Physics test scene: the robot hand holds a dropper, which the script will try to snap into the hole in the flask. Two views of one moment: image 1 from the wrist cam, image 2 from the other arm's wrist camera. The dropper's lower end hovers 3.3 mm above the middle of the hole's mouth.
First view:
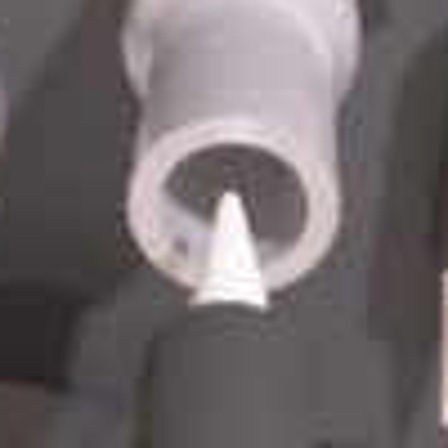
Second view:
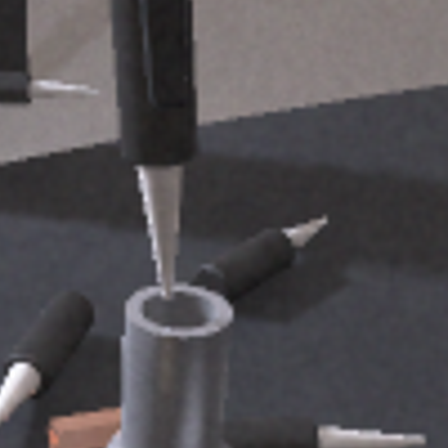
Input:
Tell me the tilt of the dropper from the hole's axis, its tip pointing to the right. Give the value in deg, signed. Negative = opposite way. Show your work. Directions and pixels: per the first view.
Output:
Tip at [229, 203]
30 mm back along its center line: [228, 353]
If it were straight, that would be at [220, 376]
The difference has a component of 6.4 px to the right
At about 10.98 px/mm, that's 6.4 / 10.98 = 0.6 mm
Its back end leans asin(0.6 / 30) = 1° that way, so its tip points to the left
Answer: -1

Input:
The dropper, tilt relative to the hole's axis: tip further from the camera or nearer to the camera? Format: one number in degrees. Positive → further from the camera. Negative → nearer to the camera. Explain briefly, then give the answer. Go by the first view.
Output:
Tip at [229, 203]
30 mm back along its center line: [228, 353]
If it were straight, that would be at [220, 376]
The difference has a component of 22.6 px nearer to the camera
At about 8.85 px/mm, that's 22.6 / 8.85 = 2.6 mm
Its back end leans asin(2.6 / 30) = 5° that way, so its tip points further from the camera
Answer: 5

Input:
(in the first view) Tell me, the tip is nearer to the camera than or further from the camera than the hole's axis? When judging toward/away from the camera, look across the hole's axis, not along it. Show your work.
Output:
The first view: tip at [229, 203], hole at [233, 208]
The second view: tip at [167, 297], hole at [178, 309]
Let g be the gap along the axis, d the offset away from the first view's camera, and s the offset to the right in the first view
s ≈ -0.5 mm
In the first view it looks -0.5 mm out along the axis: 0.53 g + 0.85 d = -0.5
In the second view it looks 2.4 mm out along the axis: 0.87 g + 0.1 d + 0.48 s = 2.4
Solving: g = 3.3 mm, d = -2.7 mm
Answer: Nearer
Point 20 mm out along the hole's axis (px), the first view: [228, 314]
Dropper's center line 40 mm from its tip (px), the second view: [158, 122]
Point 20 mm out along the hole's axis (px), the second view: [183, 226]
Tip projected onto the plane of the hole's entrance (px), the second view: [166, 311]
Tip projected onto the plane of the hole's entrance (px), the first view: [230, 186]

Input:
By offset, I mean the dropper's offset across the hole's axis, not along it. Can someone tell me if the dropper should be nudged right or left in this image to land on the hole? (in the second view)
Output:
It should be nudged right.
